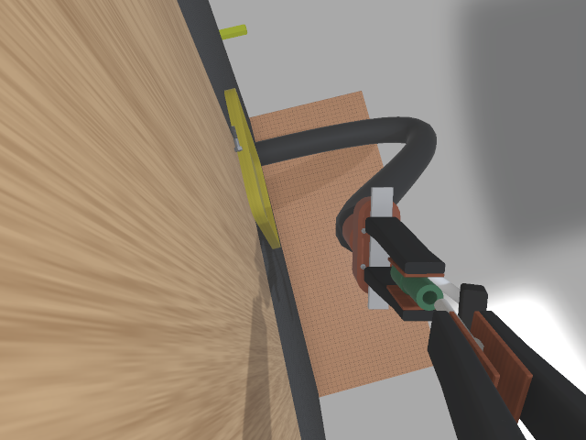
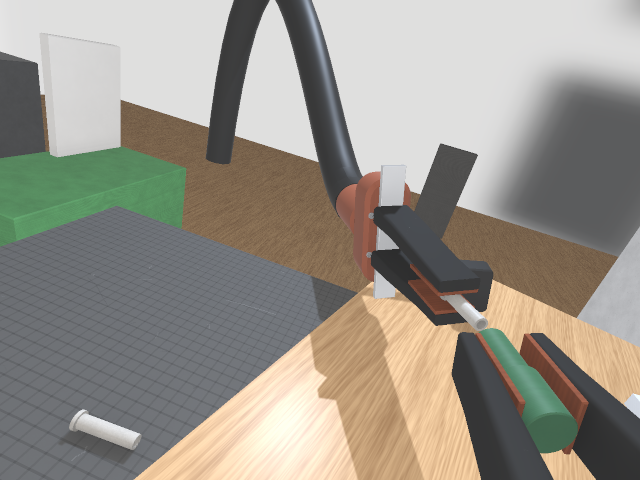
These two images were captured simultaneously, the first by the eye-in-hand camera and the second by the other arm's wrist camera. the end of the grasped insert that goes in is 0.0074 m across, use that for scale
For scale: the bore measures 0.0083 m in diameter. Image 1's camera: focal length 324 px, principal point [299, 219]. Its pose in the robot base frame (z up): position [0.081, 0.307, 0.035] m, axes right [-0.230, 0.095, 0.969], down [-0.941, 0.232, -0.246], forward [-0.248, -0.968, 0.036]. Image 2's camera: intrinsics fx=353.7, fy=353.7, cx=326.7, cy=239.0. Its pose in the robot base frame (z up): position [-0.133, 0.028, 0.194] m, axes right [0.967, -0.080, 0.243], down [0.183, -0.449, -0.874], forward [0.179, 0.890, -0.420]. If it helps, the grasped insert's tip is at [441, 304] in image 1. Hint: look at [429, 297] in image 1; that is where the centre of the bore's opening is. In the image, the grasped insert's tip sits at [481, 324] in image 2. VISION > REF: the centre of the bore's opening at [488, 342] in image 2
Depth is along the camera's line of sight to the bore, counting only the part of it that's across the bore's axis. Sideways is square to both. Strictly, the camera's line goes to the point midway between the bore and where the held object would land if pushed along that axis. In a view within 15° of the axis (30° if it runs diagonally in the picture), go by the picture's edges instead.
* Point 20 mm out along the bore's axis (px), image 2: [472, 317]
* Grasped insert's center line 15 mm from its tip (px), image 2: [464, 308]
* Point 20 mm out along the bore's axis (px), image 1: [445, 312]
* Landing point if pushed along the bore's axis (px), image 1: [431, 295]
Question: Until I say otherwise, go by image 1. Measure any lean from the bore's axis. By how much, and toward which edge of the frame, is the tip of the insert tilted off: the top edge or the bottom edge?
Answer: 8° toward the top edge
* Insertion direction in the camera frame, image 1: [0.00, -0.15, 0.99]
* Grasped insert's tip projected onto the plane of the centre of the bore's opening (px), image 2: [492, 340]
